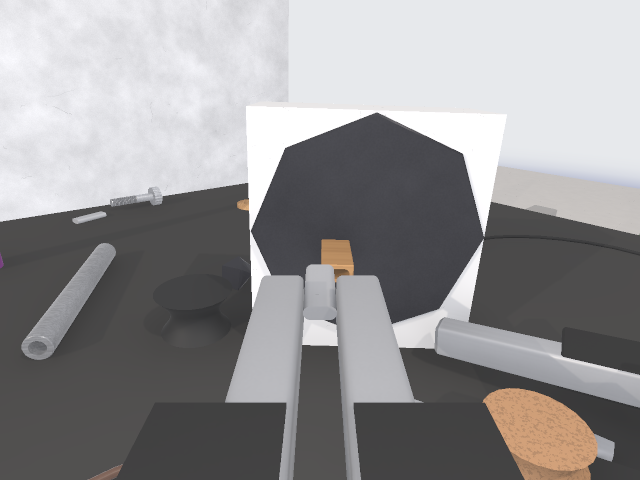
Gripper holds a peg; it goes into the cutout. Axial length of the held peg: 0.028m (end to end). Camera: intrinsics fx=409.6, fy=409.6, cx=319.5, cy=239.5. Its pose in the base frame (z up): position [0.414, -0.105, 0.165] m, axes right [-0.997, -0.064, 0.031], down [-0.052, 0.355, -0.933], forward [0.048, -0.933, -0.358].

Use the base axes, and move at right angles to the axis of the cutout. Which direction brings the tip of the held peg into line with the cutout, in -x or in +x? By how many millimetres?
-x, 7 mm

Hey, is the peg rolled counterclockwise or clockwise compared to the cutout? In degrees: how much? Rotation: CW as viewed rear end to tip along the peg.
Counterclockwise, 2°
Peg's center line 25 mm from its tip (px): (319, 308)

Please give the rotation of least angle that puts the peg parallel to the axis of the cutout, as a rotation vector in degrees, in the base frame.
[0, 0, 0]
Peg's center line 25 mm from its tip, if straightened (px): (319, 308)
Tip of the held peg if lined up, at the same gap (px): (340, 303)
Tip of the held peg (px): (319, 270)

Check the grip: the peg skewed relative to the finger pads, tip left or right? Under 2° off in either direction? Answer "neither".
neither

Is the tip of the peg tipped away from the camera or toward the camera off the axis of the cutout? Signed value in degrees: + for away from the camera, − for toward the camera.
0

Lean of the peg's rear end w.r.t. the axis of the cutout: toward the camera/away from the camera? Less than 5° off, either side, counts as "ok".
ok
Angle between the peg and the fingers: 0°
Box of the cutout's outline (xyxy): [325, 268, 349, 279]
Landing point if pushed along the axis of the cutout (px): (319, 244)
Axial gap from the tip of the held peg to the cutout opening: 24 mm

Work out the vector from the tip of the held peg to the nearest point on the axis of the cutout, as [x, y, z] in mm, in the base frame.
[-7.4, -0.5, -12.5]
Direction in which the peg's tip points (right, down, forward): [0.00, -0.36, 0.93]

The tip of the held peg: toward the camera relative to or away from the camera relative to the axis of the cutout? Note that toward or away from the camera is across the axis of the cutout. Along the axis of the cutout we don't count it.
Toward

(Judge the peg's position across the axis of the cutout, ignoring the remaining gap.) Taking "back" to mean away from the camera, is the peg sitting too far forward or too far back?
too far forward
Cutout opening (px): (337, 274)

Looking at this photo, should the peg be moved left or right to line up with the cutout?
It should be moved right.
